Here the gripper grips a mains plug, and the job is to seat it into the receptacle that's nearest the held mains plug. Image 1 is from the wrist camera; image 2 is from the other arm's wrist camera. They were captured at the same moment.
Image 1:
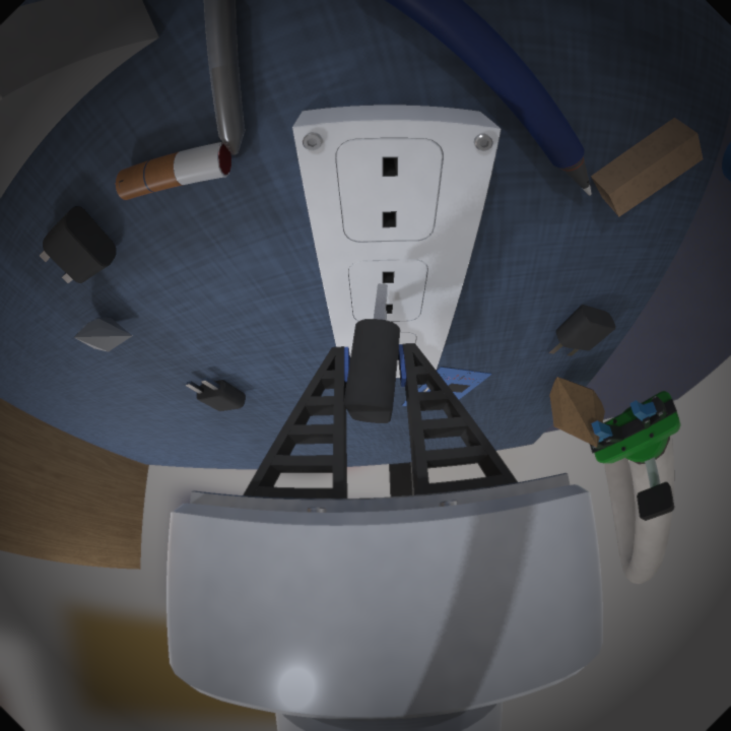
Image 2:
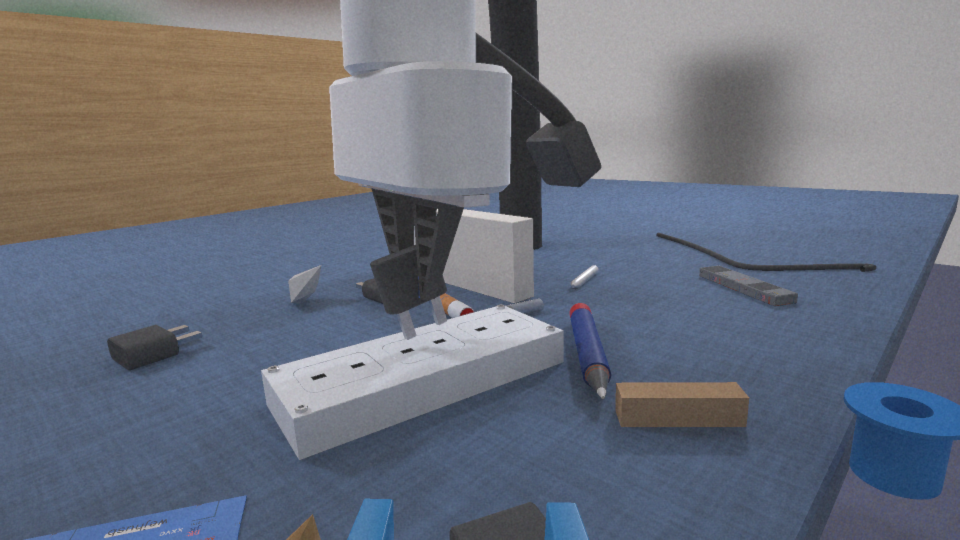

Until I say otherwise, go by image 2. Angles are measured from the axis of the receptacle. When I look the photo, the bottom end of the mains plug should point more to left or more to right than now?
left

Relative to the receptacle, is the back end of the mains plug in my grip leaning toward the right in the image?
No

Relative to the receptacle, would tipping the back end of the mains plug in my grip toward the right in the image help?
Yes

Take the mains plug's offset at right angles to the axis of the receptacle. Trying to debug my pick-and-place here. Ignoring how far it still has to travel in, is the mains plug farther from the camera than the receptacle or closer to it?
Farther

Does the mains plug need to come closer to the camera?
Yes.

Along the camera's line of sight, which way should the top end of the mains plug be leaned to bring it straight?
Toward the camera

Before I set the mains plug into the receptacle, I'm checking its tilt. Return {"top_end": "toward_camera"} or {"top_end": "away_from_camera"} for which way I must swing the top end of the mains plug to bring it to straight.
{"top_end": "toward_camera"}

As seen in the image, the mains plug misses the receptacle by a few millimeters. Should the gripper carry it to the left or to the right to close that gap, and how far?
To the left, 2 mm

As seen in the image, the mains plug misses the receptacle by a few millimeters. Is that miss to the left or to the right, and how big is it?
To the right, 2 mm

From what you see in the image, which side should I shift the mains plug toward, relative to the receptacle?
The left
